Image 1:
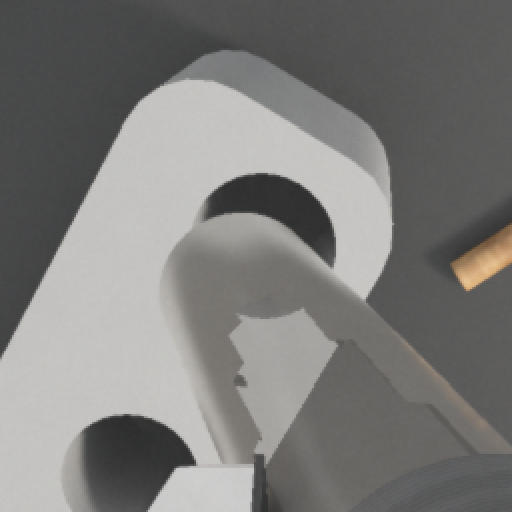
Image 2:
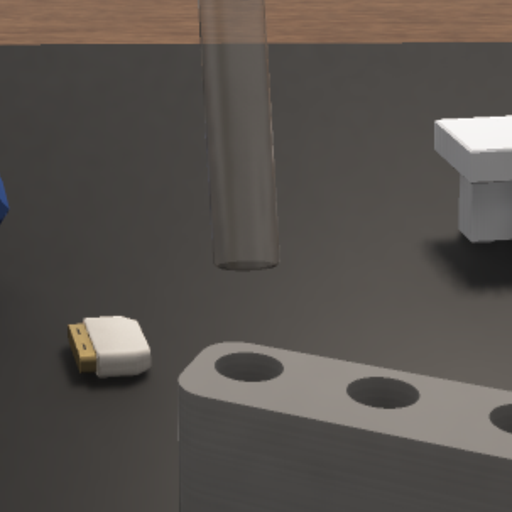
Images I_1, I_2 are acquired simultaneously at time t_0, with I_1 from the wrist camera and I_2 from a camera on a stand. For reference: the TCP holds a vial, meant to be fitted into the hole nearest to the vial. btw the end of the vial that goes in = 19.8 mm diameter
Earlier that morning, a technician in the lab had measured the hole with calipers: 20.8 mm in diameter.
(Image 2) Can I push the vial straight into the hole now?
No. Swing the vial's tail end 3° right and 12° toward the camera, pivoting on its tip. Move the vial 0.6 mm right and 0.7 mm away from the camera. Then slide it straight in.
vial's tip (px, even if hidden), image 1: [239, 293]
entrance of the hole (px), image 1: [263, 247]
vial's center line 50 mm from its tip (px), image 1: [315, 404]
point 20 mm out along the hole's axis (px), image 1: [252, 276]
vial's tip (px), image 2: [246, 265]
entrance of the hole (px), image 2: [248, 366]
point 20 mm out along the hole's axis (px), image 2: [248, 305]
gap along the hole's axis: 33.1 mm
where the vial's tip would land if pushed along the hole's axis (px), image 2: [246, 367]
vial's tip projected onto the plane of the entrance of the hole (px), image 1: [258, 241]
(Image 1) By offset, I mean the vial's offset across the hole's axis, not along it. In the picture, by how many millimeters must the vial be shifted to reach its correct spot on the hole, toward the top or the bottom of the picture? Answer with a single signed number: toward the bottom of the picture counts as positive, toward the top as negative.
+0.7 mm
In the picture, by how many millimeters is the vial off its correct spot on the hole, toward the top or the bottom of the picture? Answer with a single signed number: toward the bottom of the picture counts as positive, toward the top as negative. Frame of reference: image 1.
-0.7 mm
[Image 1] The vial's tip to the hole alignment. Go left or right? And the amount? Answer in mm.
right, 0.6 mm
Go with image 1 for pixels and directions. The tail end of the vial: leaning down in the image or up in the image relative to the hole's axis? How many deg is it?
up, 1°
